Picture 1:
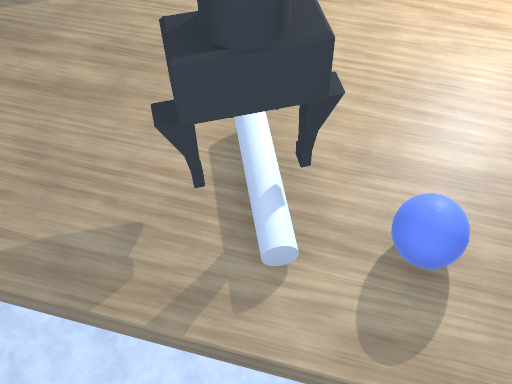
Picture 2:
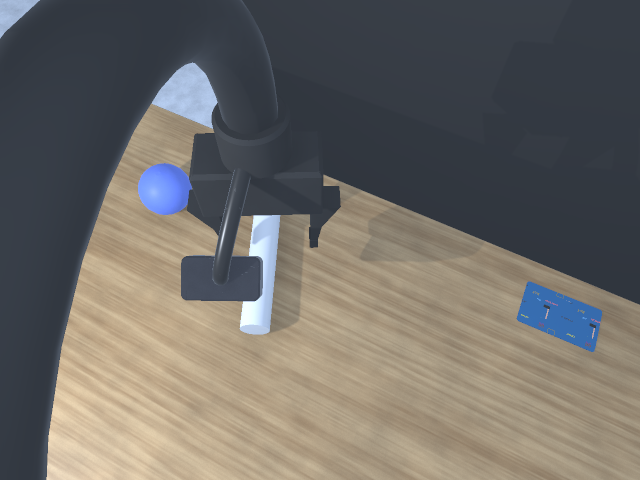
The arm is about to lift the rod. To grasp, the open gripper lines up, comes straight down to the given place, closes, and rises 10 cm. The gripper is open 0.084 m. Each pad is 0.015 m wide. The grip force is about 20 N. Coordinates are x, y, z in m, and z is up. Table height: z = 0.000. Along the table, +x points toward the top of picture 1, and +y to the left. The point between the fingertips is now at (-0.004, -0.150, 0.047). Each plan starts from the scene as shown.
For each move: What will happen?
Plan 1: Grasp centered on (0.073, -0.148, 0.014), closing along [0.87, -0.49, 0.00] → It slips out as the fingers close.
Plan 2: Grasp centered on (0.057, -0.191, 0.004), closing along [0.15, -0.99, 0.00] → A finger hits the rod on the way in.
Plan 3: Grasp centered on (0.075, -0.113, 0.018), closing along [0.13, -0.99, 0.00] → A finger hits the rod on the way in.
